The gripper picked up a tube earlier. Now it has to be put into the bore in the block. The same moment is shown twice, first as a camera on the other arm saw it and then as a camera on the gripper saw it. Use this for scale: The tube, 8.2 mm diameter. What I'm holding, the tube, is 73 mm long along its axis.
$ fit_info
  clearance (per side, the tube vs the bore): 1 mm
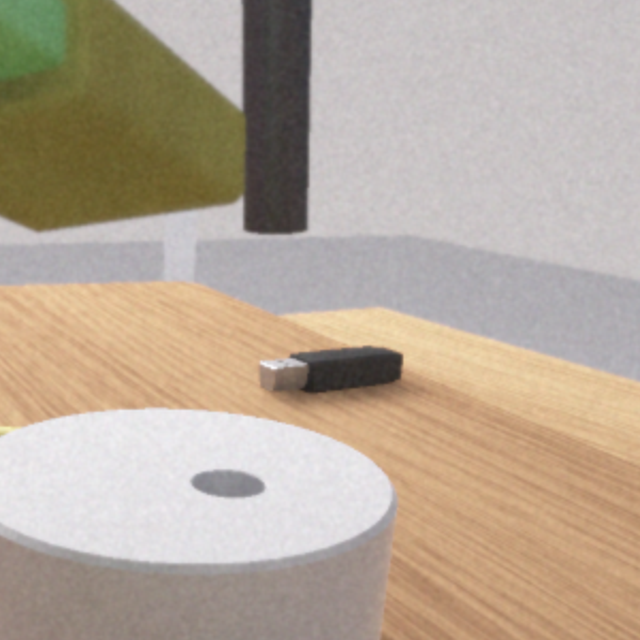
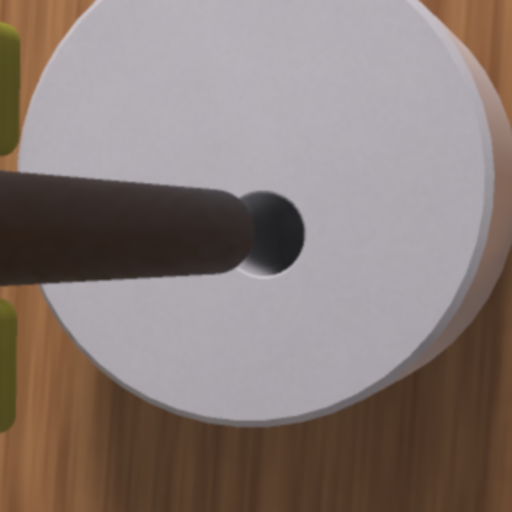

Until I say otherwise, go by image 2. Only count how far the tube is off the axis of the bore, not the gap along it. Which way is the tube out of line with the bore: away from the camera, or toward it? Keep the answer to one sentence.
It is out of line toward the camera.

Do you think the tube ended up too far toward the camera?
Yes

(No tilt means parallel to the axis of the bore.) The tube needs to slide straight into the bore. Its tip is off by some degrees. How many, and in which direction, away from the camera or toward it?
4.7 degrees, toward the camera.

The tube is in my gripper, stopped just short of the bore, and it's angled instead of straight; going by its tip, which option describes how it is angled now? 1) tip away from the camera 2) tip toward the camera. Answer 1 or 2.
2

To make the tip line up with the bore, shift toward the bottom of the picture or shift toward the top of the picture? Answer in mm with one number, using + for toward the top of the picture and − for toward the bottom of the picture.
0
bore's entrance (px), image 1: (229,483)
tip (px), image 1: (275,229)
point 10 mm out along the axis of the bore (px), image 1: (233,413)
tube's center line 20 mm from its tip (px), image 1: (276,57)
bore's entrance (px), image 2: (262,234)
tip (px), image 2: (213,231)
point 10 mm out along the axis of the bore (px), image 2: (238,234)
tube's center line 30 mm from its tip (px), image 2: (61,229)
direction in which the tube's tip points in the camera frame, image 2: [0.52, 0.04, 0.86]
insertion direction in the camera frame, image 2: [0.45, 0.03, 0.89]
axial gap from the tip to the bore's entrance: 34 mm
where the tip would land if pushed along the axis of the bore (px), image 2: (301,232)
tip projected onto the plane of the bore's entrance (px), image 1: (257,477)

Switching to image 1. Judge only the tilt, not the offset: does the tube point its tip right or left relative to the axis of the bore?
right

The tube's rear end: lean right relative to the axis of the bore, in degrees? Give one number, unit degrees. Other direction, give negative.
-4.0
